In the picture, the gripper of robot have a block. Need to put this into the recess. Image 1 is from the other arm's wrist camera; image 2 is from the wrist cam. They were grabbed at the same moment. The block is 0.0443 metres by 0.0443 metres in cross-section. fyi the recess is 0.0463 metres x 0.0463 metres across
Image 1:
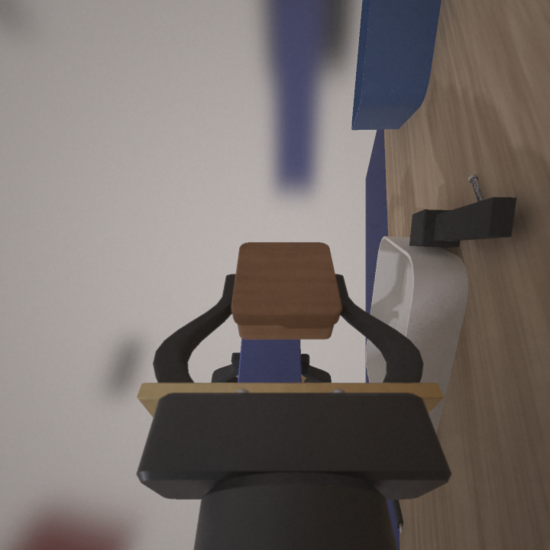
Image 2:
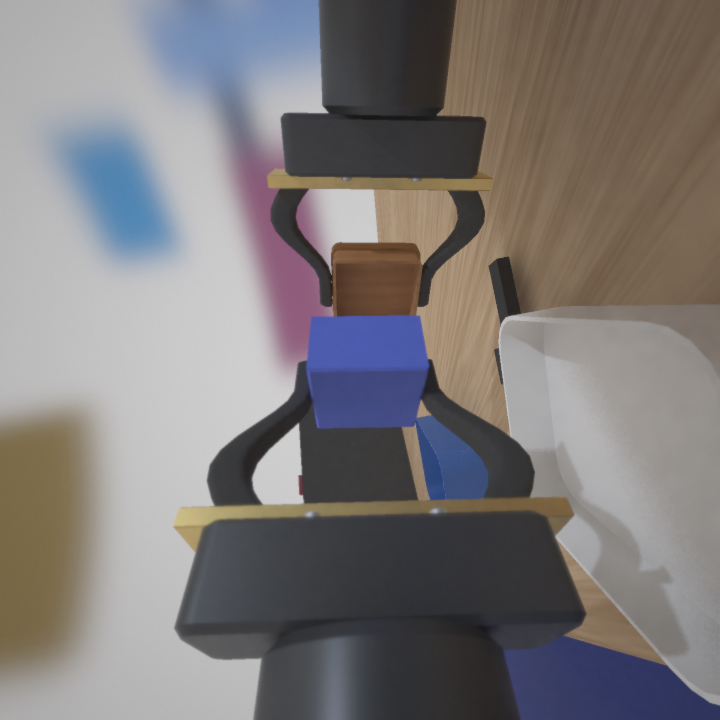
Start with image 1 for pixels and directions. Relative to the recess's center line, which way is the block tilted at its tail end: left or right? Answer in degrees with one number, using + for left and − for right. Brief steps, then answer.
Leading end at (270, 356)
20 mm back along its center line: (270, 362)
If it were straight, that would be at (270, 368)
The difference has a component of 0.2 px left
At about 1.28 px/mm, that's 0.2 / 1.28 = 0.2 mm
Its tail end leans asin(0.2 / 20) = 1° that way, so its leading end points right
Final answer: +1
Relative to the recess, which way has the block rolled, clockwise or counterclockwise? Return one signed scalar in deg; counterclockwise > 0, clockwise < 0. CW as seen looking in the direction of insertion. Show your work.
Across its leading end, its midline runs from (241, 355) to (299, 356)
Matched to the recess, that would run from (241, 356) to (299, 356)
So it's rolled about 1° counterclockwise
Final answer: +1
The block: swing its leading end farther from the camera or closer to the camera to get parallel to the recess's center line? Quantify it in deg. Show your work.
Leading end at (270, 356)
20 mm back along its center line: (270, 362)
If it were straight, that would be at (270, 368)
The difference has a component of 5.6 px farther from the camera
At about 1.22 px/mm, that's 5.6 / 1.22 = 4.6 mm
Its tail end leans asin(4.6 / 20) = 13° that way, so its leading end points closer to the camera
Final answer: 13 degrees farther
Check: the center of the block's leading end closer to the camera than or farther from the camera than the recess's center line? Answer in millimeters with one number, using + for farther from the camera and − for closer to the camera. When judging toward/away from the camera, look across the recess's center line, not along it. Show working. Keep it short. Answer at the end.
Image 1: leading end at (270, 356), recess at (284, 302)
Image 2: leading end at (364, 349), recess at (376, 301)
Let g be the gap along the axis, d the offset away from image 1's camera, and s the offset to the right in image 1
s ≈ -8.8 mm
In image 1 it looks 39.1 mm out along the axis: 0.62 g - 0.78 d - 0.03 s = 39.1
In image 2 it looks 20.9 mm out along the axis: 0.48 g + 0.87 d + 0.13 s = 20.9
Solving: g = 55.8 mm, d = -5.4 mm
Final answer: -5.4
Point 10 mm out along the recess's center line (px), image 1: (283, 312)
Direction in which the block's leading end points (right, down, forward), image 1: [0.00, -0.51, -0.86]
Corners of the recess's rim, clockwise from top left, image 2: (335, 263), (419, 263), (411, 334), (337, 334)
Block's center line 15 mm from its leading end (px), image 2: (365, 376)
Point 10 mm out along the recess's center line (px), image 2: (377, 309)
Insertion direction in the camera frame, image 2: [-0.03, -0.61, 0.79]
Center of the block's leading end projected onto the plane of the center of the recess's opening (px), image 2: (361, 292)
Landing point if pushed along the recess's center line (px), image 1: (269, 309)
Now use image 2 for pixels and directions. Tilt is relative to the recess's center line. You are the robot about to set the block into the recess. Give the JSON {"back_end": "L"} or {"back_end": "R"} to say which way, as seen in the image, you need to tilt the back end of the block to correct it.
{"back_end": "R"}
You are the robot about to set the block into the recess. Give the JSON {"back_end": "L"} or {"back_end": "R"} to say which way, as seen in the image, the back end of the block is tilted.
{"back_end": "L"}
